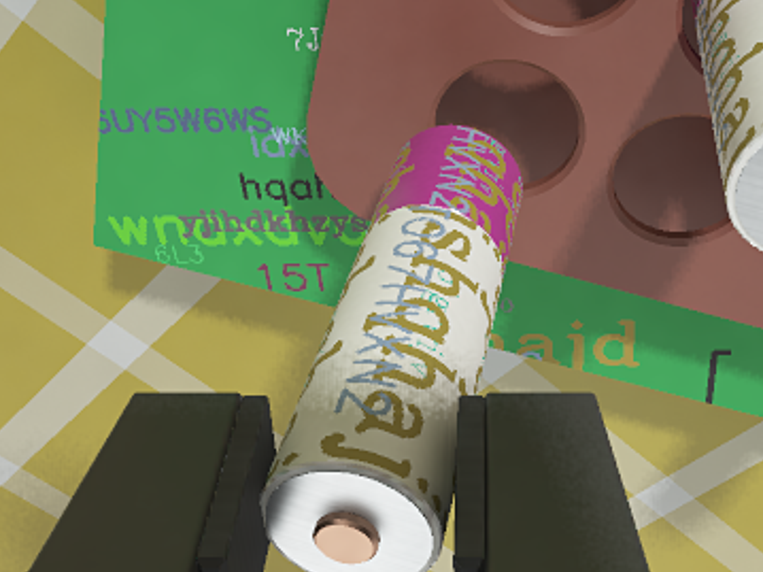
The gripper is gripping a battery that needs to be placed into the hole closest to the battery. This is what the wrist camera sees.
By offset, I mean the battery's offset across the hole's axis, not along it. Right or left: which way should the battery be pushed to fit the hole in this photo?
It should be pushed to the right.

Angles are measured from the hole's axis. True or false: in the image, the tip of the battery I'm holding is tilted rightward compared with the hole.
True

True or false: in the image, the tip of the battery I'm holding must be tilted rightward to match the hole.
False
